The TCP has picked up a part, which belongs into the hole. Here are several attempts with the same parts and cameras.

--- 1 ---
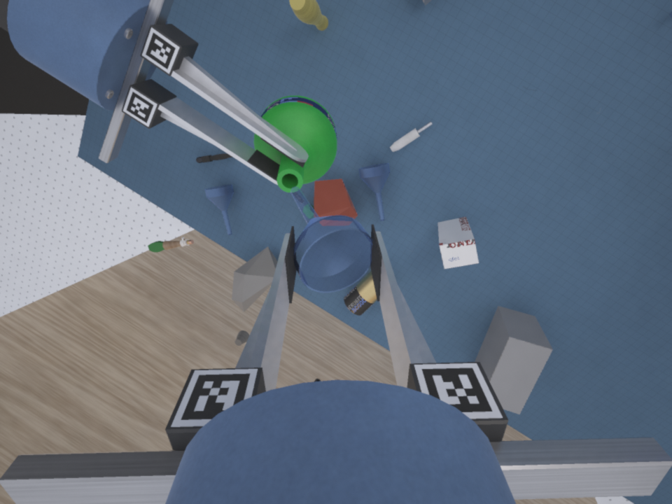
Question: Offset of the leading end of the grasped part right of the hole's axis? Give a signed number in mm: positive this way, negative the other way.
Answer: 3.8

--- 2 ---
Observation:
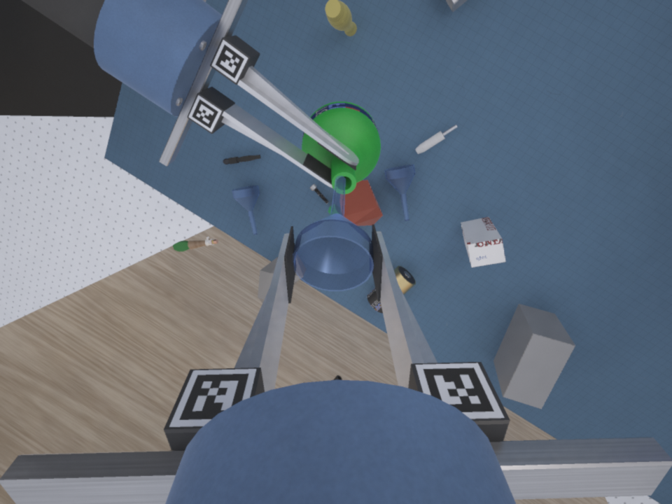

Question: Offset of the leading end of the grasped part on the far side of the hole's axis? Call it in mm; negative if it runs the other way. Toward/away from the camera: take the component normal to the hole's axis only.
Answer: -12.2

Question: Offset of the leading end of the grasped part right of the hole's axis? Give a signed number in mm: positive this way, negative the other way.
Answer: -1.9

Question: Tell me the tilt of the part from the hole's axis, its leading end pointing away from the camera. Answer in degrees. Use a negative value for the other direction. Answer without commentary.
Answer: -6

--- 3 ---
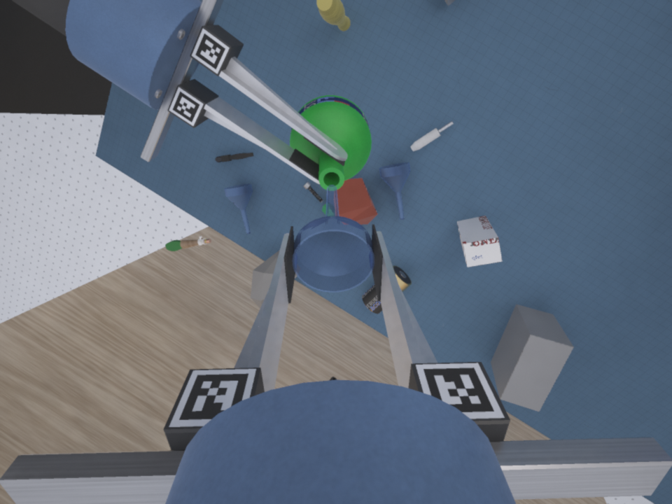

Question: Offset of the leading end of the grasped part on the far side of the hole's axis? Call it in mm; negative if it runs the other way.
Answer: 0.0

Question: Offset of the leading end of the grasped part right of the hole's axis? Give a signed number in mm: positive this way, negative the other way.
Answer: 0.0

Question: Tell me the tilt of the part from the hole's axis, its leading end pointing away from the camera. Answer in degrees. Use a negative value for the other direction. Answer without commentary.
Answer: 0

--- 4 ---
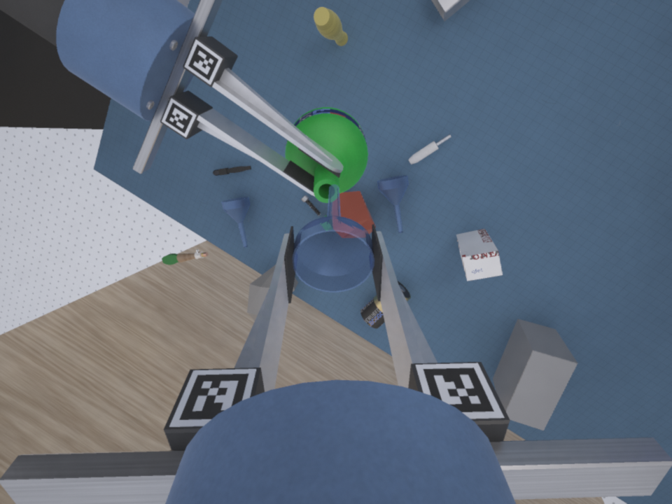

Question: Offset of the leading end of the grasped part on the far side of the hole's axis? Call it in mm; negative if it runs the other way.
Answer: -3.3

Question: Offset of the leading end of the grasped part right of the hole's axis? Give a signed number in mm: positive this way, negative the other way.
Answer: 4.4

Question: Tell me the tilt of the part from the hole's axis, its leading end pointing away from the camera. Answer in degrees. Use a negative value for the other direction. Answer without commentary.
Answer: -2
